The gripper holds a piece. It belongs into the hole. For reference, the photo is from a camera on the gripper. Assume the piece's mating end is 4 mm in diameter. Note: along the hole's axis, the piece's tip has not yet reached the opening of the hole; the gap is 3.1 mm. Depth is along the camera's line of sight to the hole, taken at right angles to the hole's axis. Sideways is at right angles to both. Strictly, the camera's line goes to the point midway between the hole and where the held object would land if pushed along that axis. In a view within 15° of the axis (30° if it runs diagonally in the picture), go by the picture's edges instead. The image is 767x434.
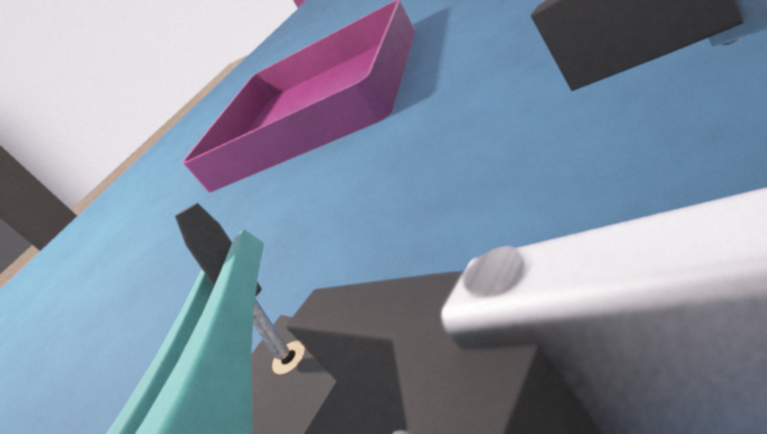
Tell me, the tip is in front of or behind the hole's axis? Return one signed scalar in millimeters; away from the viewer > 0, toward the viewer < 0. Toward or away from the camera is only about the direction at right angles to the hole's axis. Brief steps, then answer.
Tip at (283, 355), hole at (288, 357)
Gap along the axis ≈ 3.1 mm
Pushed straight in, it lands at (290, 362)
Its miss has a component of 5.7 px toward the viewer
Scale that way ≈ 2.28 px/mm
Offset = 5.7 / 2.28 = 2.5 mm
So: -2.5
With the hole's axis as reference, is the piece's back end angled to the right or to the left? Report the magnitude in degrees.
right, 10°
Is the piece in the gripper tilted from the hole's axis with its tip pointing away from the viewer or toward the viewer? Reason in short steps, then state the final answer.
If it were straight, the piece would be seen about 55° from end-on
It's seen about 68° from end-on
Its back end leans 68 - 55 = 13° away from the viewer, so its tip points toward the viewer
So: toward
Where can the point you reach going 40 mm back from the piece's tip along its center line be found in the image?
(194, 222)
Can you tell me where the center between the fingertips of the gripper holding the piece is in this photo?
(233, 253)
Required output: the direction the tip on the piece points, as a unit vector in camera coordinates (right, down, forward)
[0.47, 0.85, 0.25]
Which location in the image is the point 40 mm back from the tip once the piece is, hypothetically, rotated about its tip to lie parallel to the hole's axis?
(175, 247)
